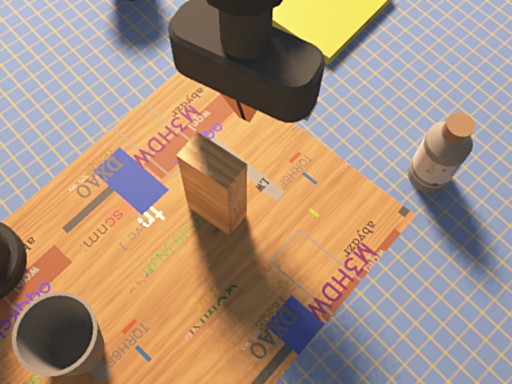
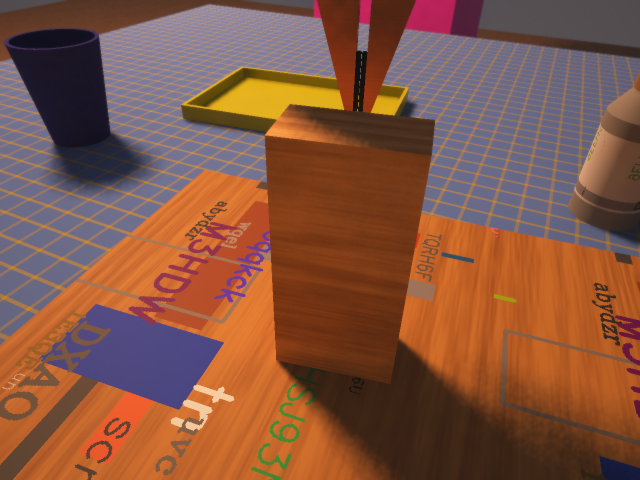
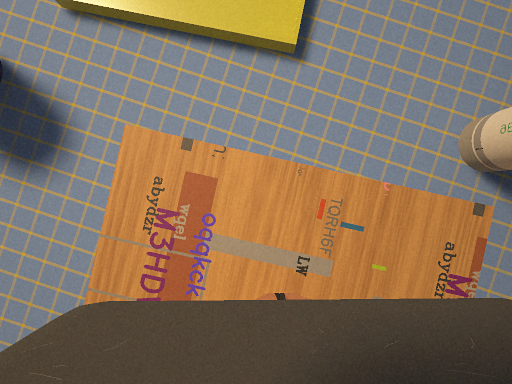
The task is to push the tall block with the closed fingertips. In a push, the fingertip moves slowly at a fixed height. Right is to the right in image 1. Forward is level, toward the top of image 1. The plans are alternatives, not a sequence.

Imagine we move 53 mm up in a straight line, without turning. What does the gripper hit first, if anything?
Nothing

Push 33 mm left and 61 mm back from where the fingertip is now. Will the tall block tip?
Yes

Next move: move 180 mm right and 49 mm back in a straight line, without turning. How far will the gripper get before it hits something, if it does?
All the way

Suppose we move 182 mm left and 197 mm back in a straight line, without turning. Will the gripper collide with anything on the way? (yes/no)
yes

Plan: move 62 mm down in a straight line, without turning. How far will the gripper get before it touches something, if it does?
All the way
